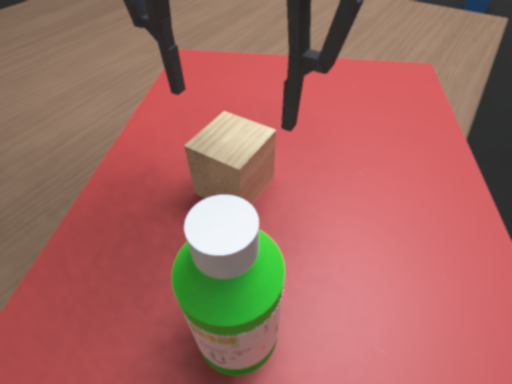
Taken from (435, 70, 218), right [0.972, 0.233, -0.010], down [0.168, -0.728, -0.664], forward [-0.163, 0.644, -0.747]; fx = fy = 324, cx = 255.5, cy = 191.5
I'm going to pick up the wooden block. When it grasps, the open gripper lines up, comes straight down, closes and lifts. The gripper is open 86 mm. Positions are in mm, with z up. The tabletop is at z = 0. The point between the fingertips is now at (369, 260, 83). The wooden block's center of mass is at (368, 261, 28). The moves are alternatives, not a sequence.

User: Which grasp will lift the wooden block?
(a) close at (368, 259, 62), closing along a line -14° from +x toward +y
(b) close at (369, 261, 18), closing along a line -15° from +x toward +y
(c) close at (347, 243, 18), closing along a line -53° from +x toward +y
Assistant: (b)
